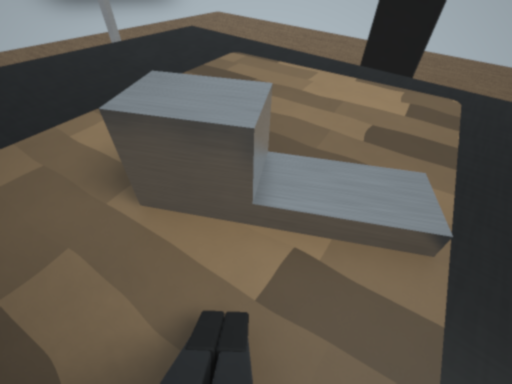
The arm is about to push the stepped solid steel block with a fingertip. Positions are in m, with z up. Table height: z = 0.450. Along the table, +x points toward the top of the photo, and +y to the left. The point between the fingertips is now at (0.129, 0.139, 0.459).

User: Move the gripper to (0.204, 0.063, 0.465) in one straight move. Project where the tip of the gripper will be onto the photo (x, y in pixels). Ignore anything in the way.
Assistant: (370, 182)

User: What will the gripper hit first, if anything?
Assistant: The stepped solid steel block
